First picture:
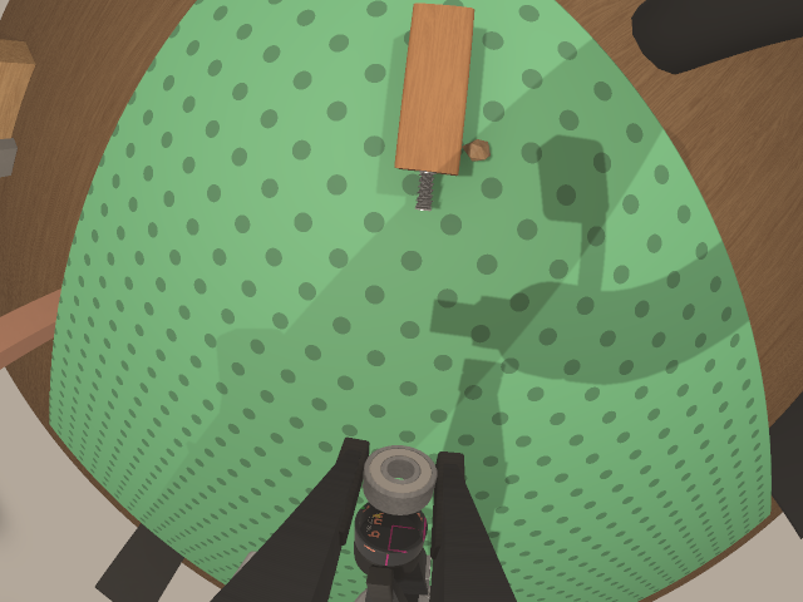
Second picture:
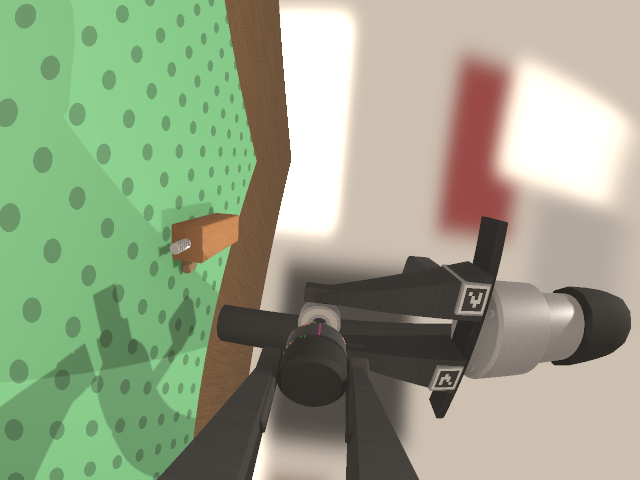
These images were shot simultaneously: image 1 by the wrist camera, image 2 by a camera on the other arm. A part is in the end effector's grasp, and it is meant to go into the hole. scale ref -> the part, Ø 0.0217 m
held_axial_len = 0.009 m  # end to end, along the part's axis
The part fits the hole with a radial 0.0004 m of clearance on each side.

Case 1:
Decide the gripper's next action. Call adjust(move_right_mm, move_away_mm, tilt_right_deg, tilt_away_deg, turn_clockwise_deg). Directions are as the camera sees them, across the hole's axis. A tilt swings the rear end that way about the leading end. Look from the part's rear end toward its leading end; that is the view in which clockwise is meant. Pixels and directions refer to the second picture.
adjust(0.0, -0.3, 0, 0, 0)
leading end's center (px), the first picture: (398, 487)
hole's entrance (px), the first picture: (391, 523)
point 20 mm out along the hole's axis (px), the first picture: (396, 490)
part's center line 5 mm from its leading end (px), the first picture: (399, 477)
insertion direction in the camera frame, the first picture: [-0.10, 0.93, 0.34]
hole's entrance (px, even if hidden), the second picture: (316, 347)
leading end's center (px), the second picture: (319, 324)
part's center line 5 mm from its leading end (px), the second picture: (319, 320)
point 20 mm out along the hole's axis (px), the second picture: (318, 325)
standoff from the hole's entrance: 21.4 mm
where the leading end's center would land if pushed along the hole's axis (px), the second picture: (316, 348)
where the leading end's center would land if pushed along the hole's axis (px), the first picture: (392, 523)
